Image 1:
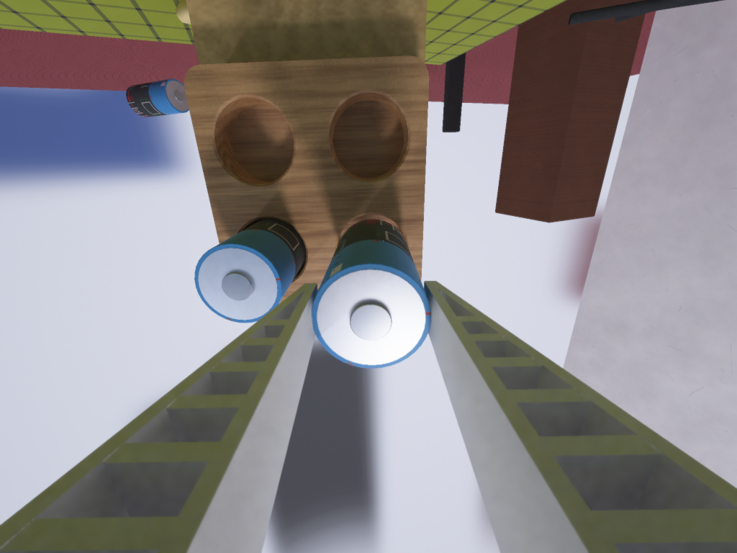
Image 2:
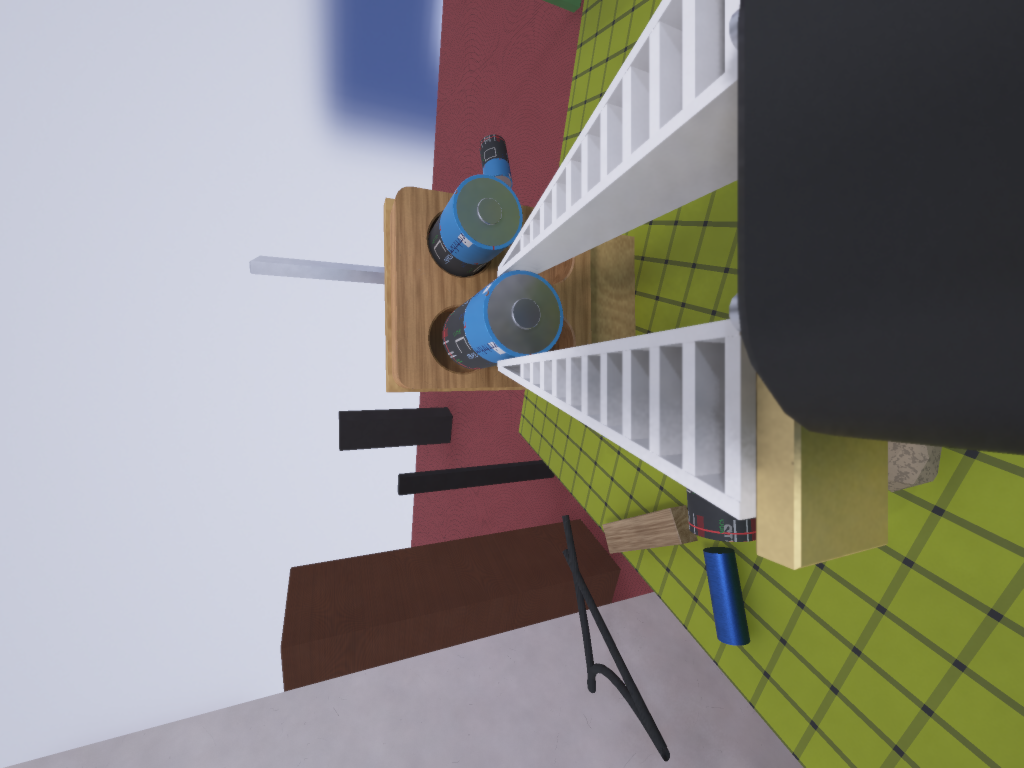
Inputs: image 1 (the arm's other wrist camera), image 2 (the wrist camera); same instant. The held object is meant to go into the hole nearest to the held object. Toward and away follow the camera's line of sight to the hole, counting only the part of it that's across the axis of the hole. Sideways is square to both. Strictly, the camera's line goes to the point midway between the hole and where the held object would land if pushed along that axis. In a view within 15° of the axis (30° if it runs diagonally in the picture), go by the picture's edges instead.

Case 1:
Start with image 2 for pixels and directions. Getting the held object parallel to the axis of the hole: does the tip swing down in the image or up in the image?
Up
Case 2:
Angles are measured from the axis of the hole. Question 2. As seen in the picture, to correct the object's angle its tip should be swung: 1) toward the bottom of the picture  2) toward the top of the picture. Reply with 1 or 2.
2
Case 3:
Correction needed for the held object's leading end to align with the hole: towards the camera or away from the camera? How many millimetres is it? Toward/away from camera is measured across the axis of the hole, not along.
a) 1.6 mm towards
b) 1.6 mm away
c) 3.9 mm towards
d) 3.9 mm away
a
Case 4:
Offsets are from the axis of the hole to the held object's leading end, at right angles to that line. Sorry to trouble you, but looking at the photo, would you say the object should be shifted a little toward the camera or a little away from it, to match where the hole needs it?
toward
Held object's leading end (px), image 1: [372, 254]
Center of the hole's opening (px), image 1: [371, 249]
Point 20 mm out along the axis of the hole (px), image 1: [372, 262]
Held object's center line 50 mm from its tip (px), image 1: [371, 302]
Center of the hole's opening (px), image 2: [463, 339]
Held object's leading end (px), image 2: [474, 337]
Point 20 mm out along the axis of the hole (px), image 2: [474, 335]
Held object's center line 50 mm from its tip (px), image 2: [513, 319]
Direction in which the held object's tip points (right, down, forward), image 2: [-0.39, 0.03, 0.92]
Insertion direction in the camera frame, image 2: [-0.39, 0.00, 0.92]
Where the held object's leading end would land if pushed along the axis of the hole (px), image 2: [466, 339]
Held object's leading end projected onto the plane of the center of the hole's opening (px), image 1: [371, 246]
